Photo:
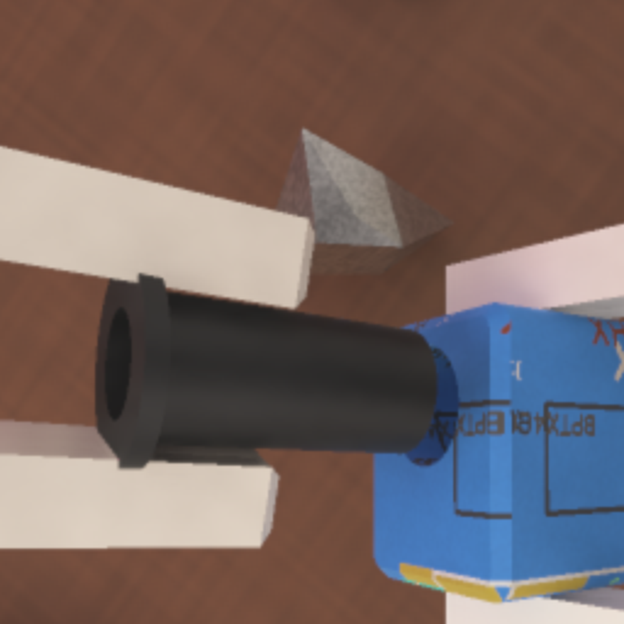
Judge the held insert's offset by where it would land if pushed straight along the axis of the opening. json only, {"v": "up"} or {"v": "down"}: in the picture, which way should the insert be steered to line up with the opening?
{"v": "down"}
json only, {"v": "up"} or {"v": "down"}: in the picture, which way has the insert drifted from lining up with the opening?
{"v": "up"}
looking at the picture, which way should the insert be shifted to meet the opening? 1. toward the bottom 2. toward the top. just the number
1
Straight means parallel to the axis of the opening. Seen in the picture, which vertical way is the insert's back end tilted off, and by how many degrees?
Up, 2°
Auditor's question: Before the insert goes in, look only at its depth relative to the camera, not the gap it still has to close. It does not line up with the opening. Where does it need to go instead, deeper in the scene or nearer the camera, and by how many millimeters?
Deeper in the scene, 9.8 mm
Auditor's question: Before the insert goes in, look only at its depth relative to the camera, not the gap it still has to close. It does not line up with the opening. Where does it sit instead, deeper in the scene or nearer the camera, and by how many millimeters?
Nearer the camera, 9.8 mm
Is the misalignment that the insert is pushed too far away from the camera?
No
